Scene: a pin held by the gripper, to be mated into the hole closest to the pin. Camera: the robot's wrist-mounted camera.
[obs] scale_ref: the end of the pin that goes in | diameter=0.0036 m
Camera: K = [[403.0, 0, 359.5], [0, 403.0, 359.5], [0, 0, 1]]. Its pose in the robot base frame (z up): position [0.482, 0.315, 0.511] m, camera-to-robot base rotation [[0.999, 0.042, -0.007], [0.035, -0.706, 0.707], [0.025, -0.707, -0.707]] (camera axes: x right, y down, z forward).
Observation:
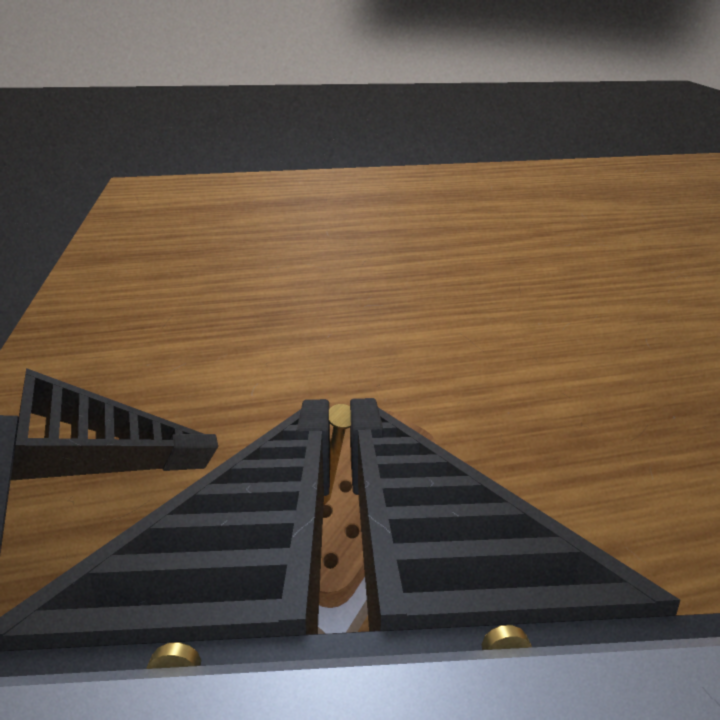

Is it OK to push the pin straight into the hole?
Not yet. Tilt the pin's upper end 8 degrees to the left, pivoting on its leading end. Move the pin 2.7 mm further from the camera. Then guide it straight in.
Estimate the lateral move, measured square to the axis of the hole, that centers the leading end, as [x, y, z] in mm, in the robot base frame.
[-0.2, 2.7, 0.0]
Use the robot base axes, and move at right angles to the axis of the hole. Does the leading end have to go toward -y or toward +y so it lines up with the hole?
+y
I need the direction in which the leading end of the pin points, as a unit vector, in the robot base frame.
[-0.13, -0.03, -0.99]
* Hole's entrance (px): (325, 510)
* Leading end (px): (324, 504)
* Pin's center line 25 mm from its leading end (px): (331, 467)
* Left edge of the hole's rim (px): (318, 511)
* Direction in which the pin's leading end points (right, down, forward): [-0.16, 0.72, 0.68]
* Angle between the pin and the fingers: 63 degrees
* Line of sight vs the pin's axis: 27 degrees
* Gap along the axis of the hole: 11.2 mm
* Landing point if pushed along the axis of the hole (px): (325, 517)
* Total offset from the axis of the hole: 2.7 mm
